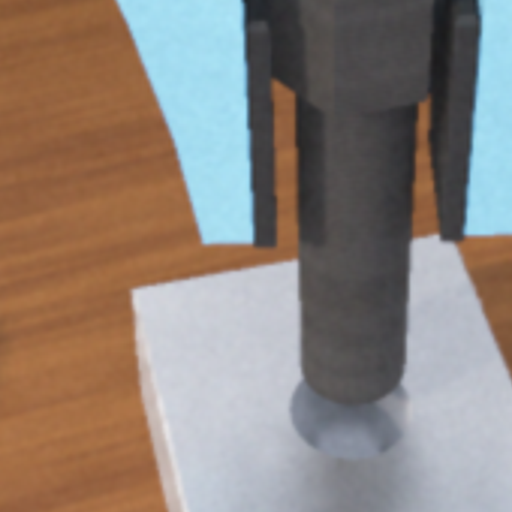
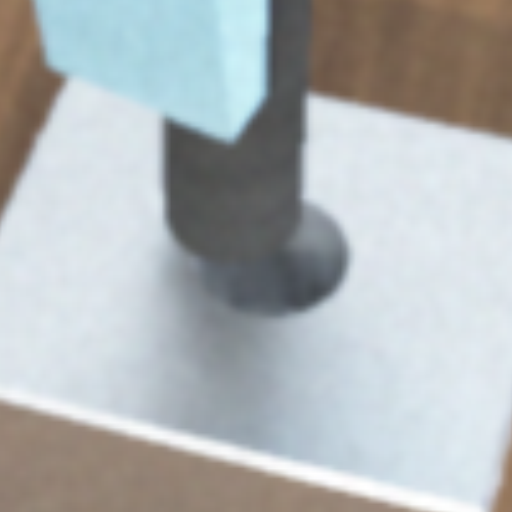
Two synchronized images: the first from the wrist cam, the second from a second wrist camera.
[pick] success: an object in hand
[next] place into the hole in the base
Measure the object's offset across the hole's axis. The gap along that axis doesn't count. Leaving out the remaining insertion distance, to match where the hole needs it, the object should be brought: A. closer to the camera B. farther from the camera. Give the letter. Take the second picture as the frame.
A
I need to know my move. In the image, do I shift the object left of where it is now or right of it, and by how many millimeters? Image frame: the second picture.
Right of it, 2.9 mm
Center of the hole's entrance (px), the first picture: (350, 408)
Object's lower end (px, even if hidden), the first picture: (352, 372)
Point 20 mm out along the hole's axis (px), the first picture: (356, 270)
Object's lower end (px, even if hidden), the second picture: (232, 222)
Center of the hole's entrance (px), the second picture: (270, 253)
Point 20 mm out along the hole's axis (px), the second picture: (282, 65)
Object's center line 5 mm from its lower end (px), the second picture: (233, 178)
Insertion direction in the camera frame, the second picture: [-0.01, 0.71, 0.71]
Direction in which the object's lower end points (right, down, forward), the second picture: [0.01, 0.70, 0.72]
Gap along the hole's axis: 1.2 mm
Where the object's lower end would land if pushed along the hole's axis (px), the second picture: (232, 232)
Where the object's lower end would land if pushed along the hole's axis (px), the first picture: (352, 380)
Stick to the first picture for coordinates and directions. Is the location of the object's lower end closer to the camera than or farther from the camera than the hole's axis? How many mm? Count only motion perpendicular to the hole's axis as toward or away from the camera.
Farther, 3.4 mm
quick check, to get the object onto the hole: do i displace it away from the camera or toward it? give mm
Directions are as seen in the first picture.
toward the camera, 3.4 mm
